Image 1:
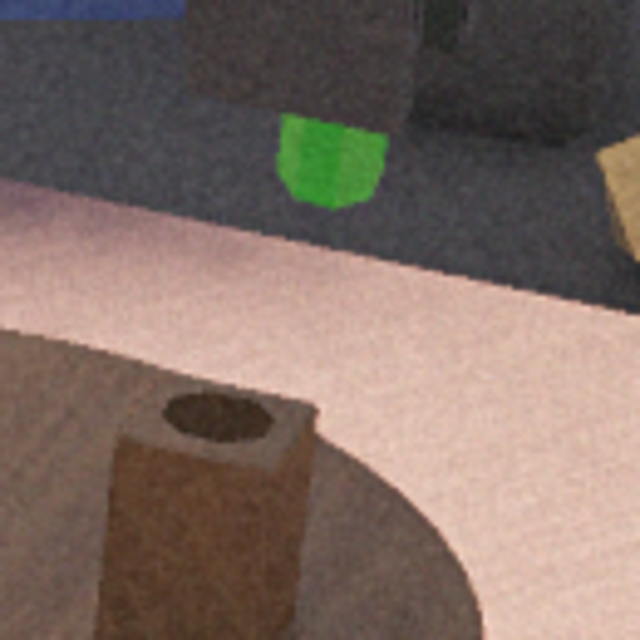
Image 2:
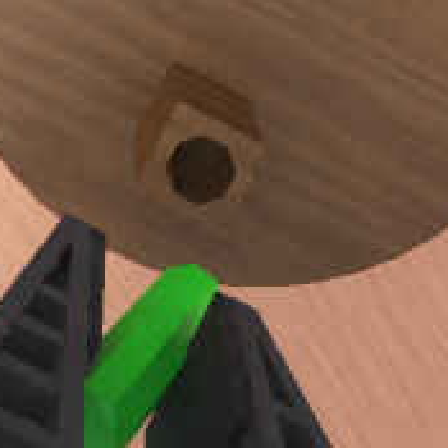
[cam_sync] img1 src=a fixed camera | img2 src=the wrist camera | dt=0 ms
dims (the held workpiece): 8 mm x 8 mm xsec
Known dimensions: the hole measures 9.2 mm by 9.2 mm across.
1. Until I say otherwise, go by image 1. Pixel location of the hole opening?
(218, 417)

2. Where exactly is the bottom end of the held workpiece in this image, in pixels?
(329, 174)

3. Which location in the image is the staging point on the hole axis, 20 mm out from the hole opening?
(243, 201)

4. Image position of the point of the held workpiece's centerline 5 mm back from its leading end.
(334, 132)

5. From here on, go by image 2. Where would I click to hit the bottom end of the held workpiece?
(190, 298)

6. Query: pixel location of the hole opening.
(200, 170)

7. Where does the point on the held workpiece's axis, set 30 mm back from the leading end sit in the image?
(95, 412)

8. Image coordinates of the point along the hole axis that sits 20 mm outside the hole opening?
(210, 232)

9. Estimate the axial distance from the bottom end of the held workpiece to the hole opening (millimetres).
24 mm

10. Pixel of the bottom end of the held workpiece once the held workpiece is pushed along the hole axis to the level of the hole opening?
(181, 215)

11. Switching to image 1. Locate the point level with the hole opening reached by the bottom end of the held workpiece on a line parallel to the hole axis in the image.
(298, 433)

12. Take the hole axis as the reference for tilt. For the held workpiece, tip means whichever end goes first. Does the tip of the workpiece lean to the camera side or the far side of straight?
It leans to the far side, by 21.6°.

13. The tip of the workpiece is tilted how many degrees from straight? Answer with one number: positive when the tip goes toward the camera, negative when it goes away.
-21.6°

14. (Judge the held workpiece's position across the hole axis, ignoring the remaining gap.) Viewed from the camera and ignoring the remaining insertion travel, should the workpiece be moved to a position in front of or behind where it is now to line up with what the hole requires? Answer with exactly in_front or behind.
behind

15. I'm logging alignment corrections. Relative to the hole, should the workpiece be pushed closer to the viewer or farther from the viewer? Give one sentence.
It should be pushed farther from the viewer.

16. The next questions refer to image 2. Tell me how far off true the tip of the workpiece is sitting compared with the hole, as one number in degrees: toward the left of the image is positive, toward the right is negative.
-20.0°

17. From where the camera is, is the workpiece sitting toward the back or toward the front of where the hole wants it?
back

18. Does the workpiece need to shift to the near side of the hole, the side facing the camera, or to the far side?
near
